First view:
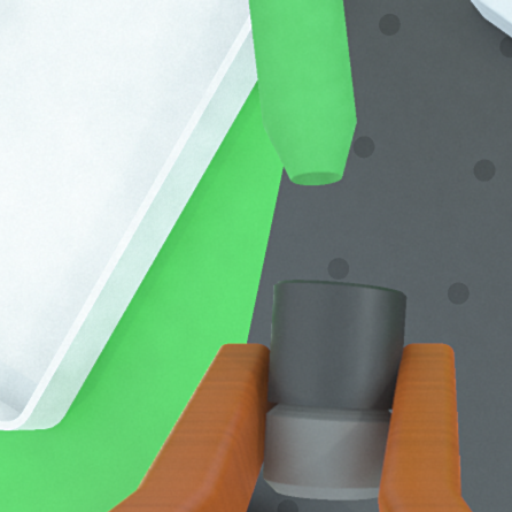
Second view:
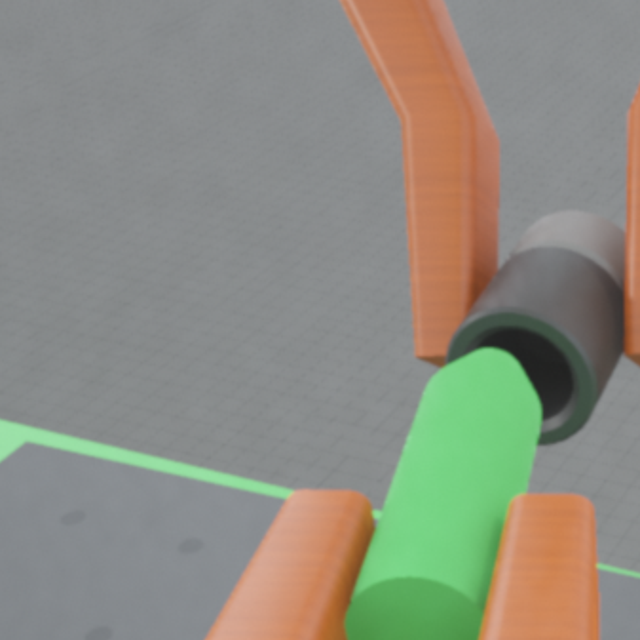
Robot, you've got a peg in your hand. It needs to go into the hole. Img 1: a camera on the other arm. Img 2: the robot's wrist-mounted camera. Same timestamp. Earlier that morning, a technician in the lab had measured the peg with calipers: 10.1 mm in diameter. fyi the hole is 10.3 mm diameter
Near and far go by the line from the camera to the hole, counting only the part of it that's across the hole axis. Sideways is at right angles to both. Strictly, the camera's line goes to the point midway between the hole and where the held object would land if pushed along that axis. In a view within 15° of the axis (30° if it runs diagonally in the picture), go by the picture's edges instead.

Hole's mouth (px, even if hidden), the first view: (341, 288)
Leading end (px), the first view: (316, 178)
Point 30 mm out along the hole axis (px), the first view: (357, 31)
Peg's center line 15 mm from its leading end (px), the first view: (300, 41)
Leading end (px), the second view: (492, 376)
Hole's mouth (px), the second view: (519, 380)
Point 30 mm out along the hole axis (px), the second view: (408, 565)
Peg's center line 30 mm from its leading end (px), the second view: (432, 586)
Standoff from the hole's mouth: 11.1 mm
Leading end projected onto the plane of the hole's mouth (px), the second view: (529, 317)
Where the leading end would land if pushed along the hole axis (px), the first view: (310, 280)
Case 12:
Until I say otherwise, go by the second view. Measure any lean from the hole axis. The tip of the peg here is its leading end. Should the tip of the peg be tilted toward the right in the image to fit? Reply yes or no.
yes
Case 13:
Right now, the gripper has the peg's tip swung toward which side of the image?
Left
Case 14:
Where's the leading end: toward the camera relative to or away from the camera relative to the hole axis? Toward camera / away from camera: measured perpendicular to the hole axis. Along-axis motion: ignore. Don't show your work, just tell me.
Toward
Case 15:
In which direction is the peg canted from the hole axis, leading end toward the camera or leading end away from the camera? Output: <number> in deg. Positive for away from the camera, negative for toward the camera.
6
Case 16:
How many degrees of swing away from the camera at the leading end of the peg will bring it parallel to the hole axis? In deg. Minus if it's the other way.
-6
